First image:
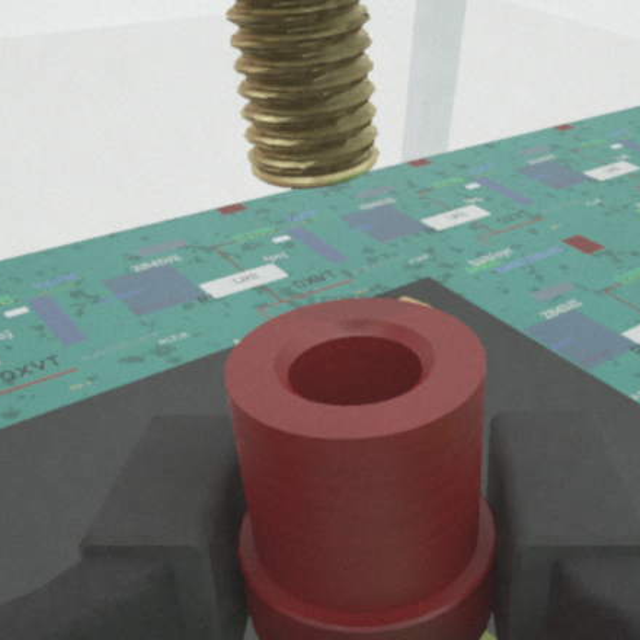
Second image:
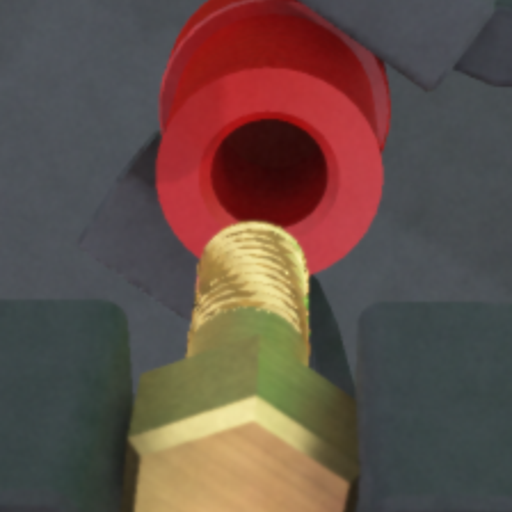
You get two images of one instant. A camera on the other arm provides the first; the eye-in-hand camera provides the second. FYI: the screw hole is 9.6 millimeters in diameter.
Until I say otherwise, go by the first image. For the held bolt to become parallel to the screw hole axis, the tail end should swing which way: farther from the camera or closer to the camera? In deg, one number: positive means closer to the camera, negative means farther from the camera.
-1
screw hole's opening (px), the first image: [354, 359]
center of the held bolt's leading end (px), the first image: [314, 165]
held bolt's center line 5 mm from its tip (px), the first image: [305, 78]
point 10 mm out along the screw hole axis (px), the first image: [344, 225]
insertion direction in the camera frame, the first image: [0.06, 0.80, 0.59]
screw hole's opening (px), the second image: [268, 179]
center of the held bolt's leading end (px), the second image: [253, 269]
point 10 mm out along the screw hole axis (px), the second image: [265, 229]
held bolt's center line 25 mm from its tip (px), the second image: [240, 474]
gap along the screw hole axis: 14.0 mm
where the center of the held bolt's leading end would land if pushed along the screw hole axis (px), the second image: [260, 195]
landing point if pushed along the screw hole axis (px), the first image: [332, 361]
